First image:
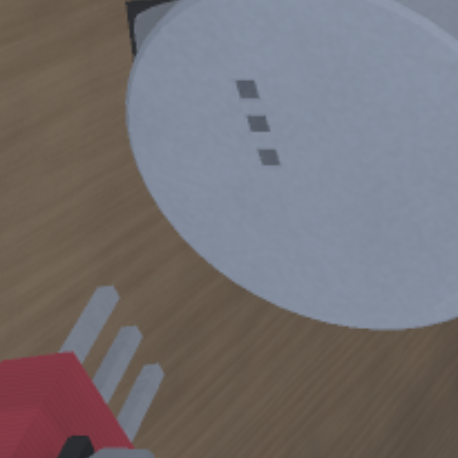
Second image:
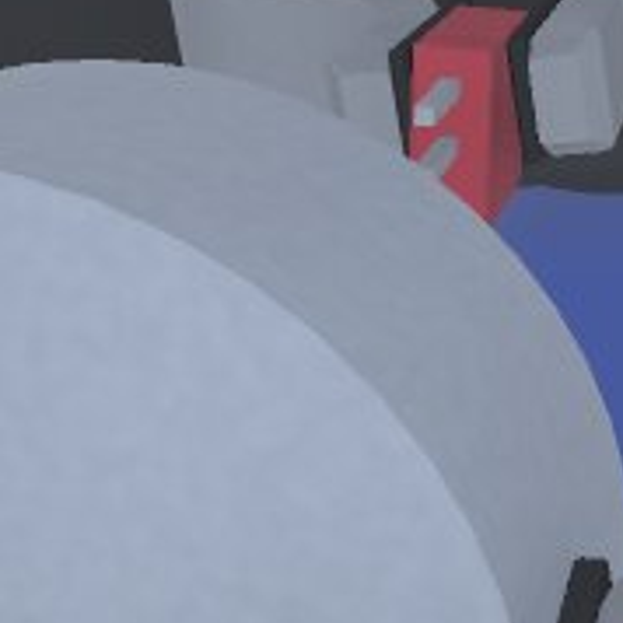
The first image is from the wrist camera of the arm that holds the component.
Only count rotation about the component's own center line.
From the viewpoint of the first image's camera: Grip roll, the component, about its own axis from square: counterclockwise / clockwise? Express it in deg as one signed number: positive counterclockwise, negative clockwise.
11

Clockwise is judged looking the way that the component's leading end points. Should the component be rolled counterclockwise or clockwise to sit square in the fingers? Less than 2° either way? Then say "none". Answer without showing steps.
Clockwise

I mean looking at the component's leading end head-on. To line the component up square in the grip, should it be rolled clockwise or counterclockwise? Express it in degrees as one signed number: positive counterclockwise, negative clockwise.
11

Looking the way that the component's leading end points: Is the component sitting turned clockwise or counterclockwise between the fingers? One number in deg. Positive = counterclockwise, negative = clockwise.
11
